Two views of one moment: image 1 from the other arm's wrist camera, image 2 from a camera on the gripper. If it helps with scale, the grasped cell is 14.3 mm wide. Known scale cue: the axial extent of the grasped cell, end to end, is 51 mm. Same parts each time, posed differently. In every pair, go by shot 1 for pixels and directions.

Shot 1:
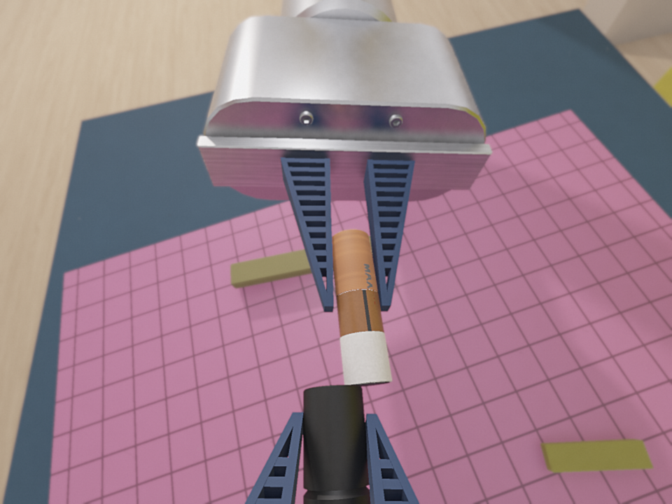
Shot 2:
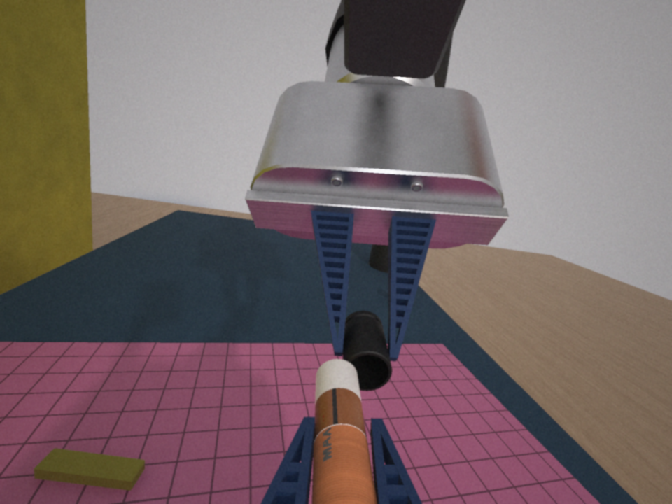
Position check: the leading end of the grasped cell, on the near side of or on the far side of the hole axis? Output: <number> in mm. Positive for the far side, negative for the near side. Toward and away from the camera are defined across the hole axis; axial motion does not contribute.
2.3
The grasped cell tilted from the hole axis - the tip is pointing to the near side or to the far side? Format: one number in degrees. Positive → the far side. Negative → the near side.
4

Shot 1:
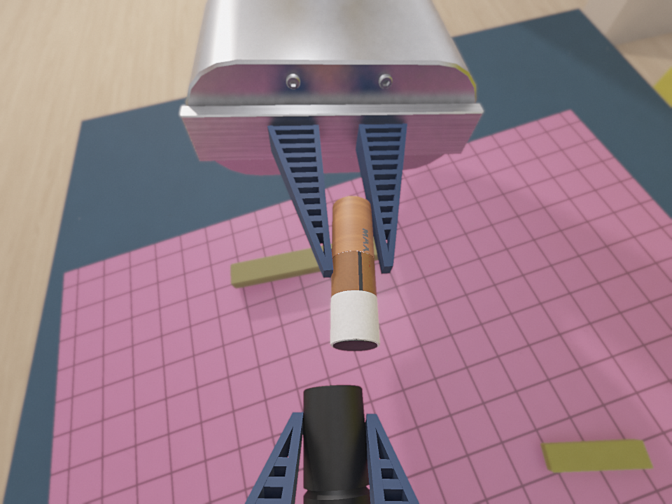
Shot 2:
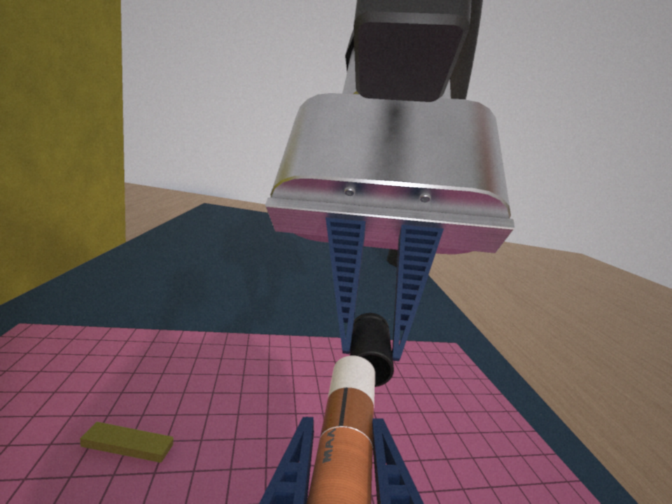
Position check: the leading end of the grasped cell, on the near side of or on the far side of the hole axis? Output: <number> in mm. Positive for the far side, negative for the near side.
-7.3
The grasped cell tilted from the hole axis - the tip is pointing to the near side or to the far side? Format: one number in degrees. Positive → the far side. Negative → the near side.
0

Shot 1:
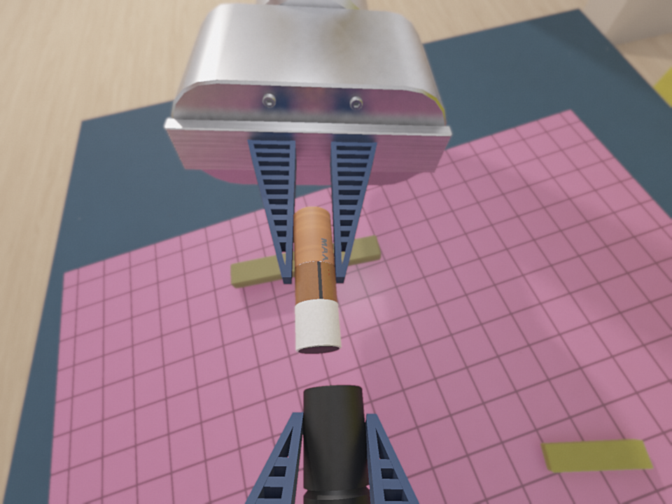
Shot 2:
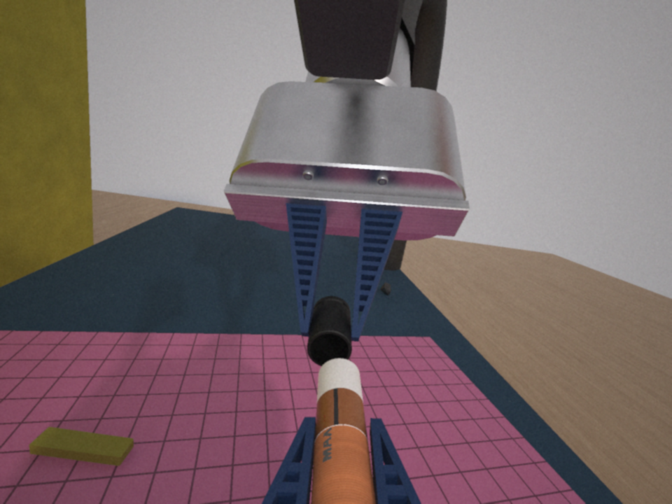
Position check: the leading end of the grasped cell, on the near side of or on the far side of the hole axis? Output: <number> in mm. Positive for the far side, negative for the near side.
1.6
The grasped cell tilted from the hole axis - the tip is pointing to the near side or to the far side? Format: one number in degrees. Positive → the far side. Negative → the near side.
3

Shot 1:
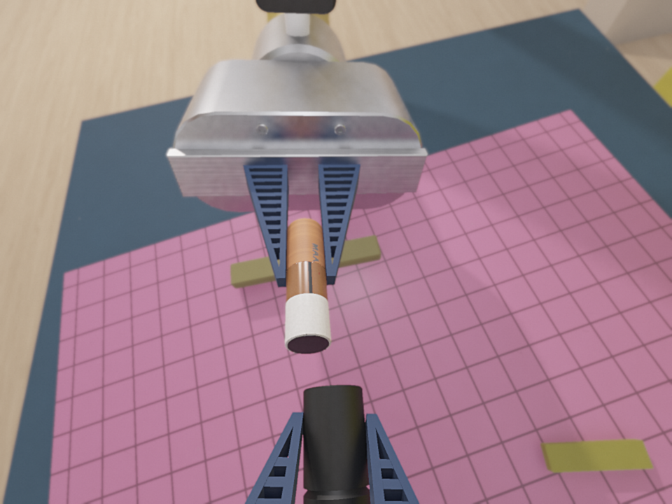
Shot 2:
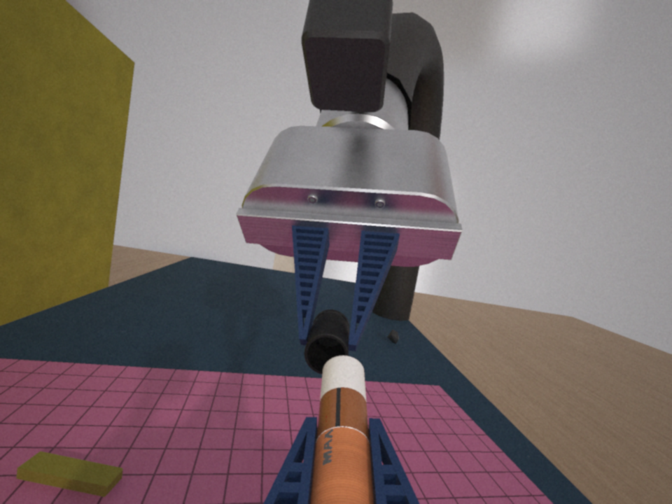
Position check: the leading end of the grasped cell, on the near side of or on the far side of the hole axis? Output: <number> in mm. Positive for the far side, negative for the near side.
-0.7
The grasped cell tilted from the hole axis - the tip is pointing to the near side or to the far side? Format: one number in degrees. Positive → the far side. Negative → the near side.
-11
